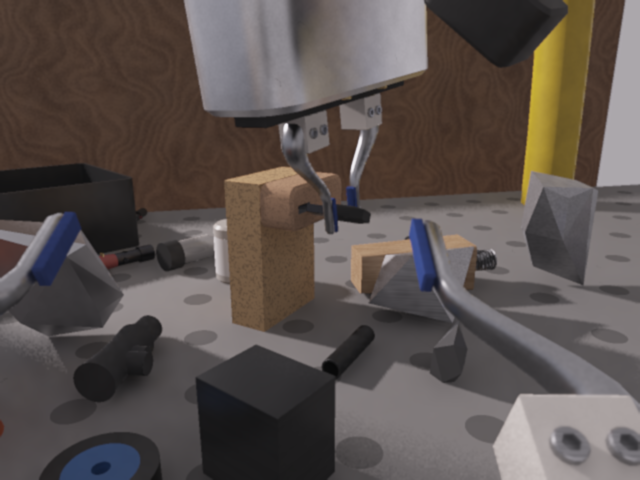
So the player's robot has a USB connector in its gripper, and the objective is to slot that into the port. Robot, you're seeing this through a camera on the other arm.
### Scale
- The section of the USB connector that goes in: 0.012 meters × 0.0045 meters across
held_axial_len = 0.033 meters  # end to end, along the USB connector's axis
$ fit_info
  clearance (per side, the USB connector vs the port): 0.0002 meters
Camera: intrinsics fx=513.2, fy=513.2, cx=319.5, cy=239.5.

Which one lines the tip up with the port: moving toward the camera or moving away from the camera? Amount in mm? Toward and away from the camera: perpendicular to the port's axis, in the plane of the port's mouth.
Toward, 0.9 mm
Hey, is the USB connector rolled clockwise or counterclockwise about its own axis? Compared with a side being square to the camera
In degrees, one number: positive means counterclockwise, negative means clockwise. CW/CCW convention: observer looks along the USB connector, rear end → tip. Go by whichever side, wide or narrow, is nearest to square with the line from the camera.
-7
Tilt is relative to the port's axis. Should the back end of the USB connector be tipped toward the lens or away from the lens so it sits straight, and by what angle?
Toward the lens, 6°
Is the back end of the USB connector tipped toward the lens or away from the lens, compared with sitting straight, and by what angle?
Away from the lens, 6°
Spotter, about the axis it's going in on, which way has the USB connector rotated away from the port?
Clockwise
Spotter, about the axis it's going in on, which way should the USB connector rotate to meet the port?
Counterclockwise
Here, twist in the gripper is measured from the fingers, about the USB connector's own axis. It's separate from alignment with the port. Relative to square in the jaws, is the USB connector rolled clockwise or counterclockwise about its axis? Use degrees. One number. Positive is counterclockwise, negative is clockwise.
-31
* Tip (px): (310, 209)
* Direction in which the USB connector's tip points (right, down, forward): [-0.91, -0.14, 0.38]
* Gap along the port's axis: 3.7 mm
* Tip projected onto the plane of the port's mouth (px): (304, 208)
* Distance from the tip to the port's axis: 0.9 mm
